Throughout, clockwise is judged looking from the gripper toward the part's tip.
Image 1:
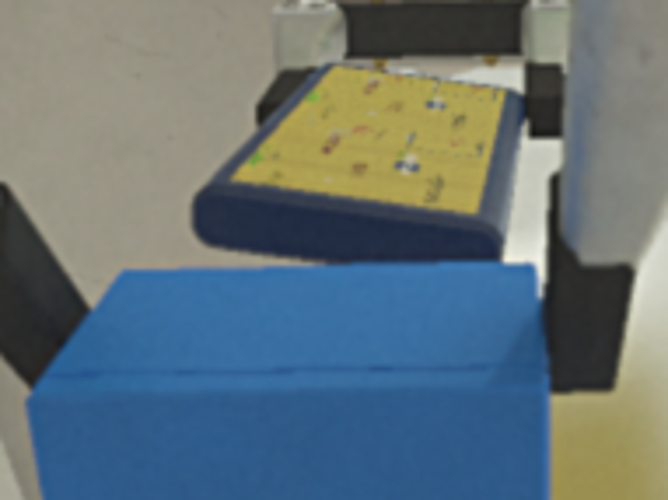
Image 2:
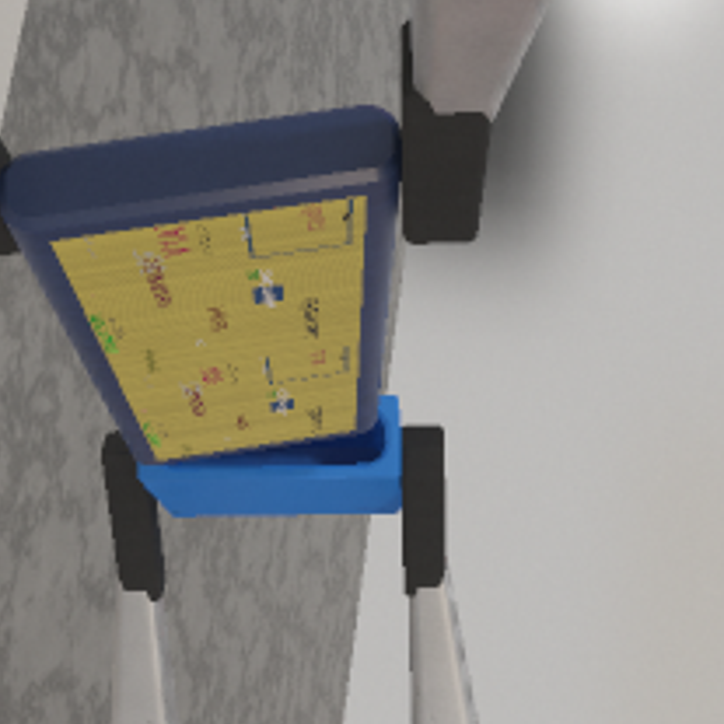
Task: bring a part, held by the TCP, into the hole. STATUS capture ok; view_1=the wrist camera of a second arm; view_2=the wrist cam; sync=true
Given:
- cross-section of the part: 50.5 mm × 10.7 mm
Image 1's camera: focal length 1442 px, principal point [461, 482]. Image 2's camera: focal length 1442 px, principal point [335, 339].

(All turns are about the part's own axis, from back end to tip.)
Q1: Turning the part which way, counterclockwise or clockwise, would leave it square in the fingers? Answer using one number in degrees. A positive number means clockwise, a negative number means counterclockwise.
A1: 9
